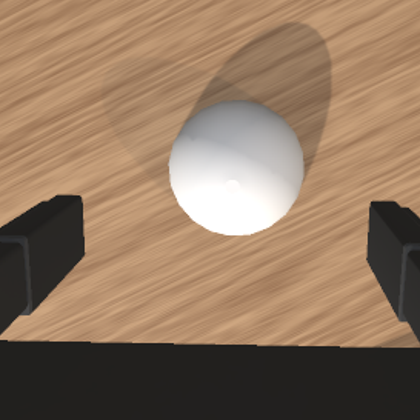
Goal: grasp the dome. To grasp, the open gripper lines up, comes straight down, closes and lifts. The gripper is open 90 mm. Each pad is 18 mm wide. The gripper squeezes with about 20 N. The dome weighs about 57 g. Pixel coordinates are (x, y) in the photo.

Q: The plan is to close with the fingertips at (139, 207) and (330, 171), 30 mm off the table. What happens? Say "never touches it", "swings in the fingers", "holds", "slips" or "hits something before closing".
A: slips
